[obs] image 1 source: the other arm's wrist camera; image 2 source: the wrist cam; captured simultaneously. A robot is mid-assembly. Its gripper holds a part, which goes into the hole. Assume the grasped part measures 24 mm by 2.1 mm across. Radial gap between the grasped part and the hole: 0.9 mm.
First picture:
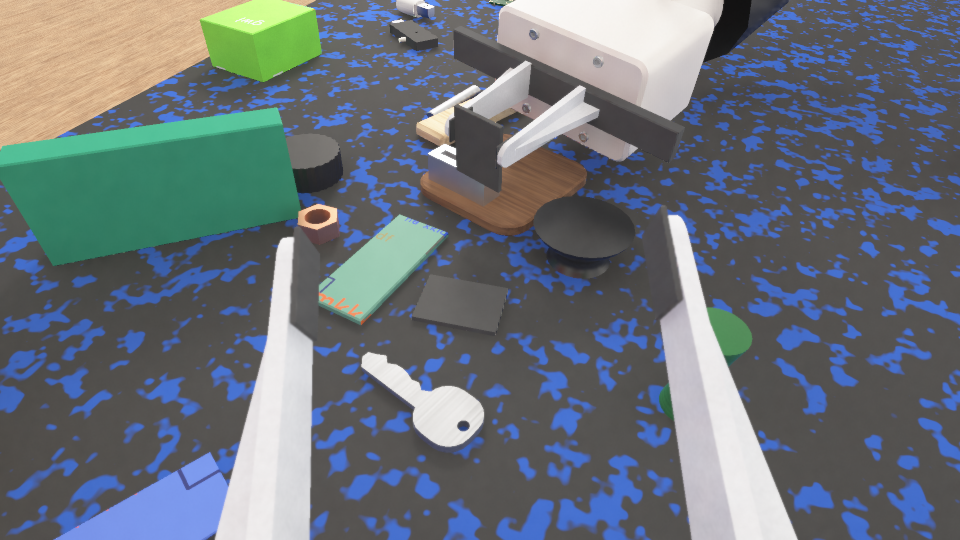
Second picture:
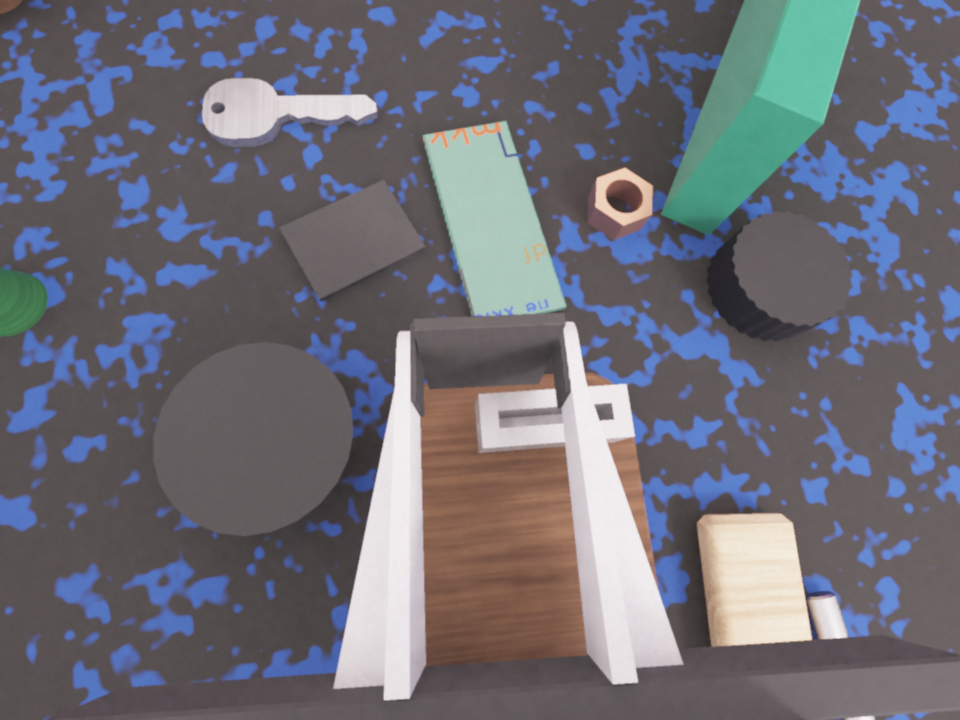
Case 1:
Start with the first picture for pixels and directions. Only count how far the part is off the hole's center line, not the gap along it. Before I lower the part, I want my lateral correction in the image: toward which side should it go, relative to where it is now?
The left.

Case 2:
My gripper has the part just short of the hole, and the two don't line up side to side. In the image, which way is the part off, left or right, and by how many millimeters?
Right, 7 mm

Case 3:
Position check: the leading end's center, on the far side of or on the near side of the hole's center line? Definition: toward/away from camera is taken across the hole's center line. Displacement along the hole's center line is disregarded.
Near side

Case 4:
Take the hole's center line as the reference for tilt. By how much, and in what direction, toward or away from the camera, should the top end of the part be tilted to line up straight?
5.4° away from the camera

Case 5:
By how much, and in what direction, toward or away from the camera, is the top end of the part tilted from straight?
5.4° toward the camera

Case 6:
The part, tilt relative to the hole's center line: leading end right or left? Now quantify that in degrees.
1.8° right
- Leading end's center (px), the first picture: (478, 180)
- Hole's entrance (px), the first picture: (463, 161)
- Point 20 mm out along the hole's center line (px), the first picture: (464, 120)
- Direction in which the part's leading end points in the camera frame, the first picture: [0.00, 0.68, 0.74]
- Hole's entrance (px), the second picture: (556, 415)
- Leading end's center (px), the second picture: (484, 382)
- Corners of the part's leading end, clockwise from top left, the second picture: (429, 380), (537, 375), (538, 384), (429, 389)
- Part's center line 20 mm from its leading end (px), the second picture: (487, 349)
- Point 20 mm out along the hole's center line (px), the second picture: (581, 398)
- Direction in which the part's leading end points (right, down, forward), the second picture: [-0.03, 0.34, 0.94]
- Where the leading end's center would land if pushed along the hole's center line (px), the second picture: (483, 383)
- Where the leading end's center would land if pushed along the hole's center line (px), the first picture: (478, 181)

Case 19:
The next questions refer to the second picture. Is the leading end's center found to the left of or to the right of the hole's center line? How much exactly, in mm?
16 mm left

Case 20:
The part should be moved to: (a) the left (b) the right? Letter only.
b
